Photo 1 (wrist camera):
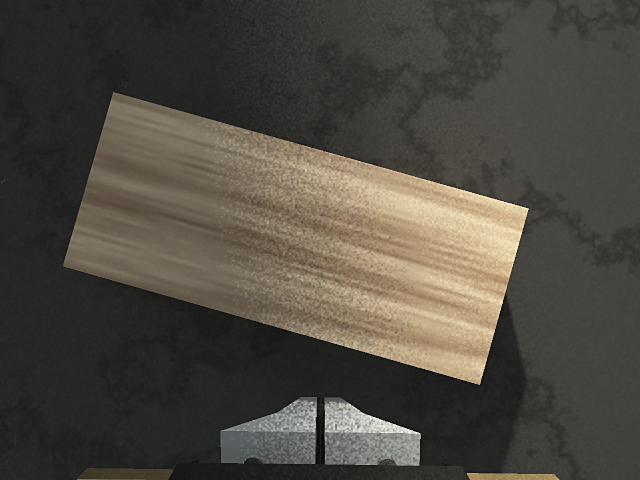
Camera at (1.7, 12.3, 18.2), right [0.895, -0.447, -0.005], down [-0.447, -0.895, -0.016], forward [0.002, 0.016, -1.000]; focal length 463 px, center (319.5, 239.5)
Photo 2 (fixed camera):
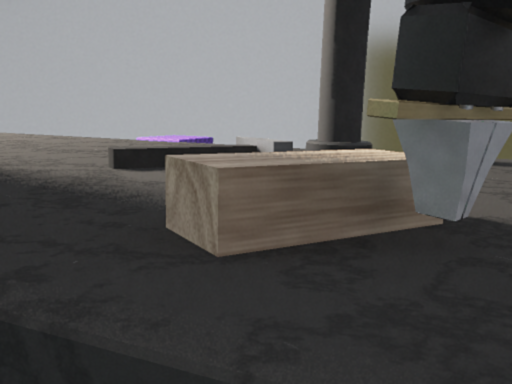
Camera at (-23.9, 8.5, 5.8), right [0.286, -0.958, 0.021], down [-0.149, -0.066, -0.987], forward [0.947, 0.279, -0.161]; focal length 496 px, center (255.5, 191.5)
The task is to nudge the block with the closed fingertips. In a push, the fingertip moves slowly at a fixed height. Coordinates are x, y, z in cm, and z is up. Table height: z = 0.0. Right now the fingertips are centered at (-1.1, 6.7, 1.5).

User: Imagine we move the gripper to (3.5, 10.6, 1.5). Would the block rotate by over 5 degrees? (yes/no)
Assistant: yes
